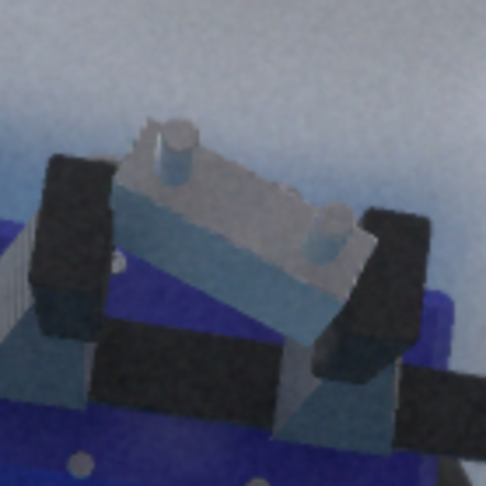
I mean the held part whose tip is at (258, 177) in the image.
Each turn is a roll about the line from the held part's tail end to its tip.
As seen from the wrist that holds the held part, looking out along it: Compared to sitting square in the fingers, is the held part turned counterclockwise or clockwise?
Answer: Counterclockwise

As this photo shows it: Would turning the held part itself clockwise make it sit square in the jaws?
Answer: No
